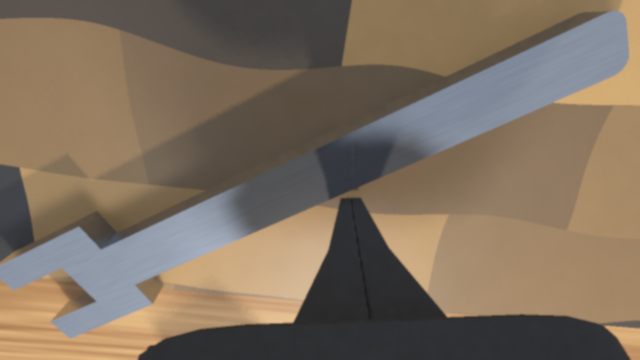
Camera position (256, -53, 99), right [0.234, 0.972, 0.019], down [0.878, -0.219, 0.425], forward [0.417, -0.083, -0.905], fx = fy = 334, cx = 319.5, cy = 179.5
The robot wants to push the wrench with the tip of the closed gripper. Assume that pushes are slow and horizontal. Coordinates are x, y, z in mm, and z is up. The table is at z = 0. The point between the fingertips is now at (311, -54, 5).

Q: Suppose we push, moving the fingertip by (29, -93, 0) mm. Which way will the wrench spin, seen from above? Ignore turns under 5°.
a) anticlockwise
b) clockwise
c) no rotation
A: c
